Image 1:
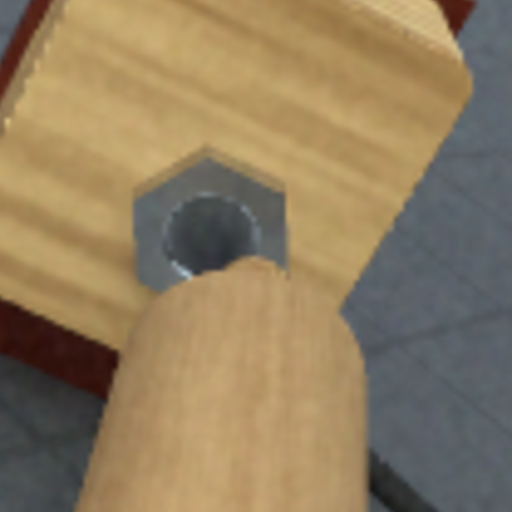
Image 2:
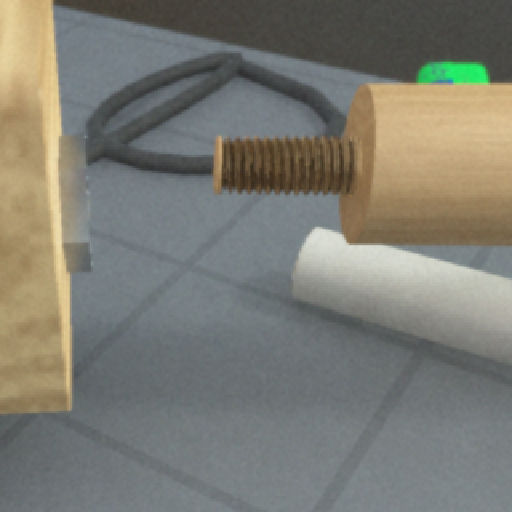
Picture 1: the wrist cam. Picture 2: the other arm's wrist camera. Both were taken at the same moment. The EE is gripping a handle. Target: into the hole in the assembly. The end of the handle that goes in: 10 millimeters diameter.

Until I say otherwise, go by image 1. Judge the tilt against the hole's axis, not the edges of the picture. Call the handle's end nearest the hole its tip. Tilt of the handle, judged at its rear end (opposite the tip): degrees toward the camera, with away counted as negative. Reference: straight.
2.9°
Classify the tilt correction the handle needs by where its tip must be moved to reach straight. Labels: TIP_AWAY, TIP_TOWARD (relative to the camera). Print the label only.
TIP_TOWARD
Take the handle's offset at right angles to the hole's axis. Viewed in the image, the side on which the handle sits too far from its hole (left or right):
Right
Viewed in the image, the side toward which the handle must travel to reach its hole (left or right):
Left
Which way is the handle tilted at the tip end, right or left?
Right
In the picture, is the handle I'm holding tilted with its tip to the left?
No
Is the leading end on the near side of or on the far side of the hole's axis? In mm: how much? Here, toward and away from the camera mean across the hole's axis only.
near side, 2 mm
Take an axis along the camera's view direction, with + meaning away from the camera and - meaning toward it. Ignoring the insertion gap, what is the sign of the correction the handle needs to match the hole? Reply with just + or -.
+
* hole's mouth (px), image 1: x=210, y=239
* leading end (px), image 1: x=254, y=294
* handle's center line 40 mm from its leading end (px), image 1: x=230, y=460
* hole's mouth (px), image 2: x=88, y=204
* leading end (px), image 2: x=215, y=165
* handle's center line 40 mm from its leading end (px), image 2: x=457, y=166
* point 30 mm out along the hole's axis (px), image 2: x=263, y=196
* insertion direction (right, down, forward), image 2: [-1.00, 0.05, -0.01]
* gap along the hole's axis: 22 mm
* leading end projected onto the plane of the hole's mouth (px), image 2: x=86, y=171
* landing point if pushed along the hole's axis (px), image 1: x=248, y=220
